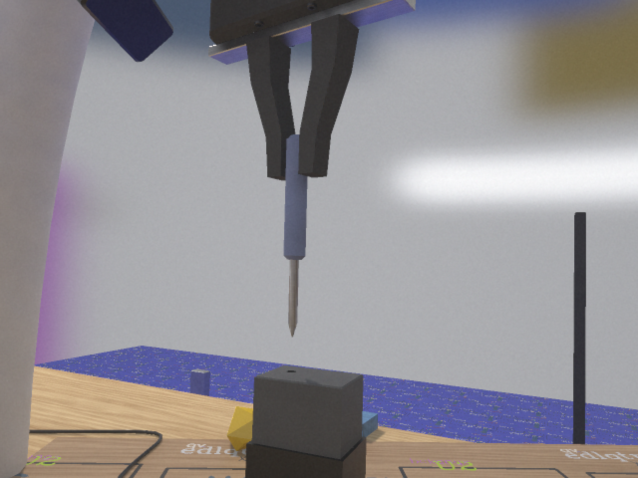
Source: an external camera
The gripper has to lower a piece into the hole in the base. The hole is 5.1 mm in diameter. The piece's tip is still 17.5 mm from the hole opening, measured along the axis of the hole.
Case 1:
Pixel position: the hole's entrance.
[291, 371]

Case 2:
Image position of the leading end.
[292, 337]

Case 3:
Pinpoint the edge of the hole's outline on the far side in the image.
[291, 370]

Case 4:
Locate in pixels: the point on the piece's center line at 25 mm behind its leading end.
[293, 288]

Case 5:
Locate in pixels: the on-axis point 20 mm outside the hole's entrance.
[292, 332]

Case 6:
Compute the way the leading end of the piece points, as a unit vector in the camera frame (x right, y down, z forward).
[-0.02, 1.00, -0.05]

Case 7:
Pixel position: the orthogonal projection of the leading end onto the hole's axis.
[292, 337]

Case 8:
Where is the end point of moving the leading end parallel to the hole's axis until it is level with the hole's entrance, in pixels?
[291, 371]

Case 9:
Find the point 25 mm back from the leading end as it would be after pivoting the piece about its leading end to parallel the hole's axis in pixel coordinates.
[293, 288]
